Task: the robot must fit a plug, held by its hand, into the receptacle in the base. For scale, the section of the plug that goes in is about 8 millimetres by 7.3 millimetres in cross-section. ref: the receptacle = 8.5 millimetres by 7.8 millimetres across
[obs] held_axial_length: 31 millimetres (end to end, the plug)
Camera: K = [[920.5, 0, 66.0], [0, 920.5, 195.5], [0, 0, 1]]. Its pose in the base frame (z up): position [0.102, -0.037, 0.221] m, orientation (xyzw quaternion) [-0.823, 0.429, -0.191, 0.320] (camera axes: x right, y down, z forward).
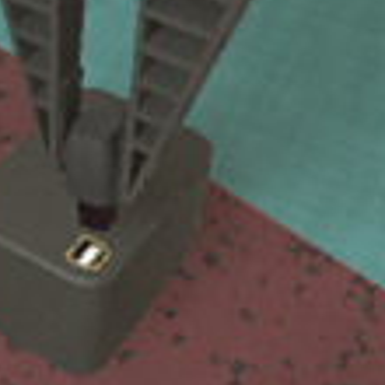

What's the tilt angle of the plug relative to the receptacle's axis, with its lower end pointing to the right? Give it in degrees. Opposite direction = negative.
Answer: 5
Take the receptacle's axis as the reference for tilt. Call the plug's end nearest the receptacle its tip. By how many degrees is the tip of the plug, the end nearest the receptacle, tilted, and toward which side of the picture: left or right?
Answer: 5° to the right
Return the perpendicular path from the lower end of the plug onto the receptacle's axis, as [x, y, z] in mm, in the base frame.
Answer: [-2.1, 0.9, 0.0]
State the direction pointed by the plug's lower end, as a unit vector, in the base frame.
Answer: [0.01, -0.09, -1.00]
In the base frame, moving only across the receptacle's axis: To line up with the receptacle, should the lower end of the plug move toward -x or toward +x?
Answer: -x
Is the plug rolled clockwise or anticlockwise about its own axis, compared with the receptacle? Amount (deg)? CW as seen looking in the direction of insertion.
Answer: Can't tell exactly from this view: somewhere between 6° clockwise and 28° anticlockwise. A closer look or another angle would help.
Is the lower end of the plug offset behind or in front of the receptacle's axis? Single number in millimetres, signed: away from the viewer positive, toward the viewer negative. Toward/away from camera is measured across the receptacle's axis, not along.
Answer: 1
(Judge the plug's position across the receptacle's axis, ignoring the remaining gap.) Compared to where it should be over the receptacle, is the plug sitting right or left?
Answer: right
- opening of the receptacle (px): (89, 253)
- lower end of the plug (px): (99, 220)
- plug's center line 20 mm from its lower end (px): (98, 159)
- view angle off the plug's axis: 45°
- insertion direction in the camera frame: [-0.04, 0.69, 0.72]
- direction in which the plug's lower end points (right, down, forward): [0.04, 0.72, 0.69]
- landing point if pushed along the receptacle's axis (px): (96, 249)
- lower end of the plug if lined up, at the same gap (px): (91, 224)
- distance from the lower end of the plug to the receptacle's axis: 2 mm
